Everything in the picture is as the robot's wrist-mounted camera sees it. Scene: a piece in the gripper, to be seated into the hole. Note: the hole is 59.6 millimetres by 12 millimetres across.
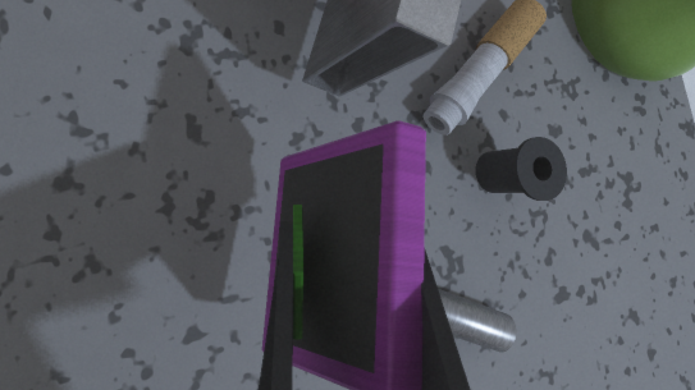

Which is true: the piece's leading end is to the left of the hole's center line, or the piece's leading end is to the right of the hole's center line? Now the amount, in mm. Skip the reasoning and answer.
right, 0.6 mm
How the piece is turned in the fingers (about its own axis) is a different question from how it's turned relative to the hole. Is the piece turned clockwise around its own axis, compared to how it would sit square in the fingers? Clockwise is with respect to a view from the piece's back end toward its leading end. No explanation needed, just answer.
yes
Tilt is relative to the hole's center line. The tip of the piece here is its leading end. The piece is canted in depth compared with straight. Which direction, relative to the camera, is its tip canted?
Away from the camera
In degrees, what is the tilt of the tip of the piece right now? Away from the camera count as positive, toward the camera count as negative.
+2°
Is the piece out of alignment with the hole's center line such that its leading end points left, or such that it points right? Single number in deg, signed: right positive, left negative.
-12
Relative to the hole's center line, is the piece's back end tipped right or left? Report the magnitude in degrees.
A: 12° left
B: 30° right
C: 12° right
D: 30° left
C
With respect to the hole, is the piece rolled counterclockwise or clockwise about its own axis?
clockwise
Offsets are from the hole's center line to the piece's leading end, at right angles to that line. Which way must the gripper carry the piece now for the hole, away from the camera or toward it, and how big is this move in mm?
Toward the camera, 2.9 mm.
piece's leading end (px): (342, 144)
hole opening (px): (361, 67)
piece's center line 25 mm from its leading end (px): (336, 237)
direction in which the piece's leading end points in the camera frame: [0.08, -0.96, 0.28]
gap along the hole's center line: 21.9 mm
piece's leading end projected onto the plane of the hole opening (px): (362, 71)
